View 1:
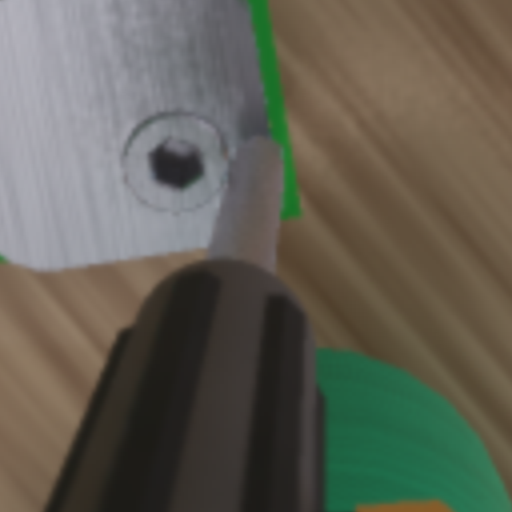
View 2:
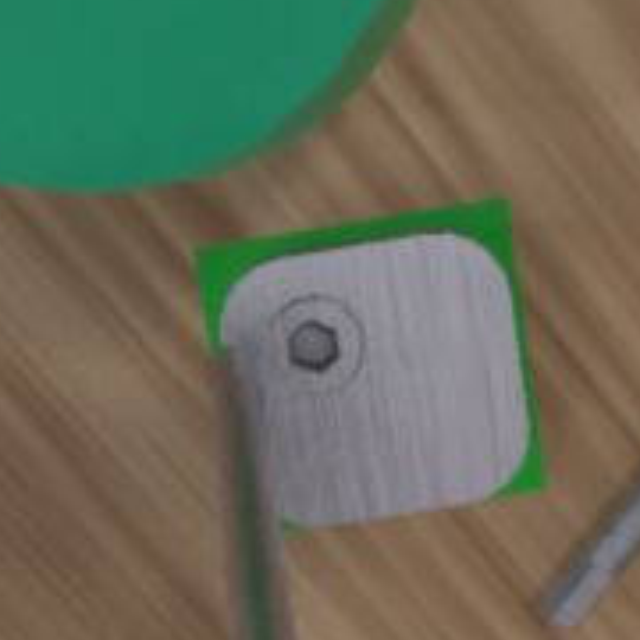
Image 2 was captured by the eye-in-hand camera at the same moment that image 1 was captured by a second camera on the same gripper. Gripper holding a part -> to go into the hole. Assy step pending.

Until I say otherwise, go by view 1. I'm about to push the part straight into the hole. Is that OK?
Not yet. Tilt the part's back end 4° right and 13° farther from the camera, pivoting on its tip. Roll it 3° counterclockwise, as seen from its back end. Shift the part 9.9 mm left and 1.3 mm farther from the camera. Then guide it straight in.
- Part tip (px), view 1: (260, 159)
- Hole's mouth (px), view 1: (175, 165)
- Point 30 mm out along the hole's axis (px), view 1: (175, 277)
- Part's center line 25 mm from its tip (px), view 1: (252, 198)
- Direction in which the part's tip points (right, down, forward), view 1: [0.09, -0.01, 1.00]
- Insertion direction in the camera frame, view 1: [0.01, -0.24, 0.97]
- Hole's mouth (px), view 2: (314, 347)
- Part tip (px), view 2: (235, 365)
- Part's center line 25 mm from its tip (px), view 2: (243, 449)
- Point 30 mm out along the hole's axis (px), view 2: (315, 387)
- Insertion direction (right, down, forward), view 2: [0.01, -0.24, 0.97]
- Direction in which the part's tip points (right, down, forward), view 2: [-0.06, -0.45, 0.89]
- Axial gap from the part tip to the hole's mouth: 2.6 mm
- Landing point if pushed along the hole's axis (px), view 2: (236, 362)
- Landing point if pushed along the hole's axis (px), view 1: (259, 150)
